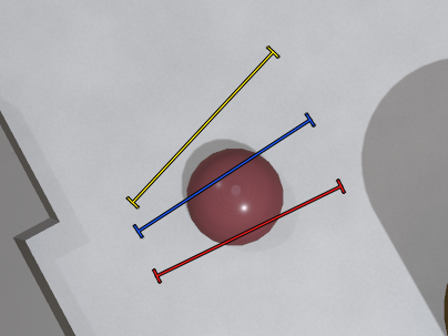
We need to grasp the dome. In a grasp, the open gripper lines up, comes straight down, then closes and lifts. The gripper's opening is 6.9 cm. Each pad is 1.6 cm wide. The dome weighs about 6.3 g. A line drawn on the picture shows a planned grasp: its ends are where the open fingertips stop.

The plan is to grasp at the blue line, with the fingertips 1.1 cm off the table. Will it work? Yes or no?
No
